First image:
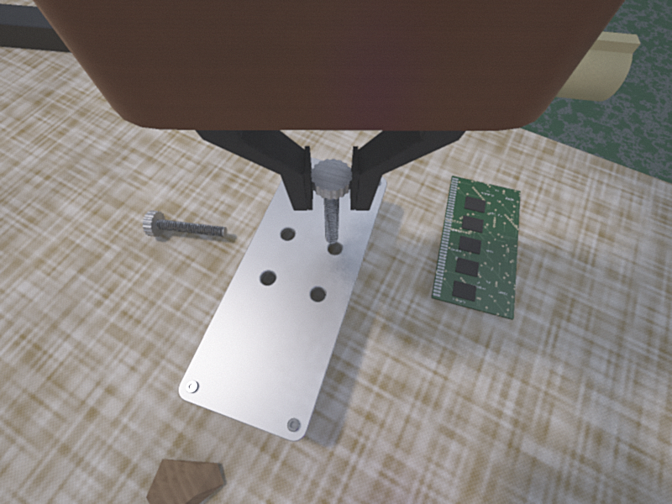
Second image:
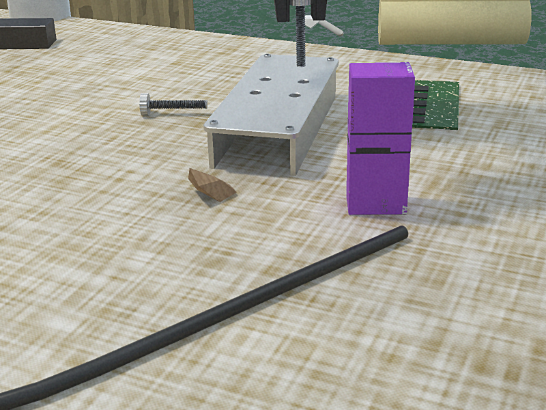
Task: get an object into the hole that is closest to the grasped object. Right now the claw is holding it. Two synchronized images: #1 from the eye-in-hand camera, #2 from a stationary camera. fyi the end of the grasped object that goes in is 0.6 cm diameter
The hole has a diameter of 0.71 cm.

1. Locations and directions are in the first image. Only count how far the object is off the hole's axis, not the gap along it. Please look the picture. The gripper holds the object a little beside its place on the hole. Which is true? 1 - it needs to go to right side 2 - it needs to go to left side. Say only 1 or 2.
1
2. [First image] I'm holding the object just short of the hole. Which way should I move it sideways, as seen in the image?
Right.
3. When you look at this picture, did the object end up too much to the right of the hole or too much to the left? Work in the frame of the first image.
left
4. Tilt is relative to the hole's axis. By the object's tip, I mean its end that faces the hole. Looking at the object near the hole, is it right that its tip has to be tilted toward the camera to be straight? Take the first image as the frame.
No
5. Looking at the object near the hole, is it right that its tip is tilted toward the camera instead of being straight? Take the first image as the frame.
Yes
